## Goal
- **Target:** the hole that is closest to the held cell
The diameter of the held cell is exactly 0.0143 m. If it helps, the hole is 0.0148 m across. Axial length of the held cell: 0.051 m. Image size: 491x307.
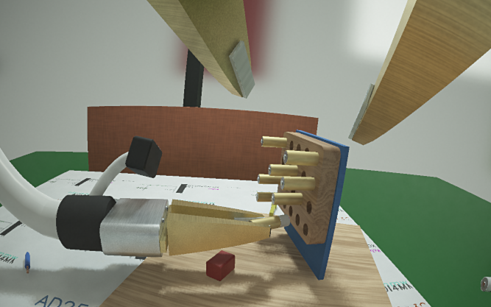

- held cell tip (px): x=286, y=220
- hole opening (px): x=297, y=219
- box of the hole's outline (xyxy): [295, 213, 299, 225]
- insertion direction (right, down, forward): [0.96, 0.02, 0.27]
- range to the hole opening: 33.0 cm
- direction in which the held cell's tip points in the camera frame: [0.80, -0.08, 0.59]
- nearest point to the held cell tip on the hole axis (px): x=285, y=220
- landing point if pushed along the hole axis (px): x=299, y=219

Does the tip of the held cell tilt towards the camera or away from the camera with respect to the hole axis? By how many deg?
away, 19.9°

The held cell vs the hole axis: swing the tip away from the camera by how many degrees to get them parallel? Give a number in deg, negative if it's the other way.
-19.9

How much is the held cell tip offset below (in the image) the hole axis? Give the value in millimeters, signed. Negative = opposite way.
0.0

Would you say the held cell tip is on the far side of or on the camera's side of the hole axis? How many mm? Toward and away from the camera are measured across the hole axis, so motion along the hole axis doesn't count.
Unclear from this view: probably between 17.0 mm to the camera's side and 2.0 mm to the camera's side. I'd look again from closer, or from another side.

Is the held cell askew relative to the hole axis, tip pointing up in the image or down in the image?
up
